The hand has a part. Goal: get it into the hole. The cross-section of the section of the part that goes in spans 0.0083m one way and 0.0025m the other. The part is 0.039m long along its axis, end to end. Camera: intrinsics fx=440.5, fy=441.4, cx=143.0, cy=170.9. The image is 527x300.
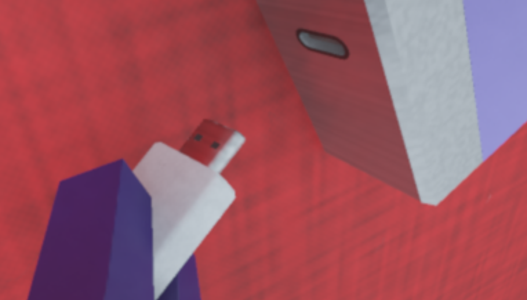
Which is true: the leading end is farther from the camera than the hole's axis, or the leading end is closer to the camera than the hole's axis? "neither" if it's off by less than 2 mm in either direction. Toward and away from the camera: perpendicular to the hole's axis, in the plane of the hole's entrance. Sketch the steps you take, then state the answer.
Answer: Leading end at (224, 128), hole at (321, 43)
Gap along the axis ≈ 18.6 mm
Pushed straight in, it lands at (317, 43)
Its miss has a component of 2.7 px farther from the camera
Scale that way ≈ 3.54 px/mm
Offset = 2.7 / 3.54 = 0.8 mm
Final answer: neither
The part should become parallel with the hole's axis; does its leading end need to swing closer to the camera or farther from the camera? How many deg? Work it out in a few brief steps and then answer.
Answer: If it were straight, the part would be seen about 77° from end-on
It's seen about 74° from end-on
Its back end leans 77 - 74 = 3° closer to the camera, so its leading end points farther from the camera
Final answer: Closer, 3 deg
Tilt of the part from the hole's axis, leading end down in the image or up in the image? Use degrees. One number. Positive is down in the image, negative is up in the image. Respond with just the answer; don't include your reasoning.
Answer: -9
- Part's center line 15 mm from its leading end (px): (160, 209)
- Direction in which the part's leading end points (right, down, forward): [0.62, -0.78, 0.09]
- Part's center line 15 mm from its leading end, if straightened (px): (148, 198)
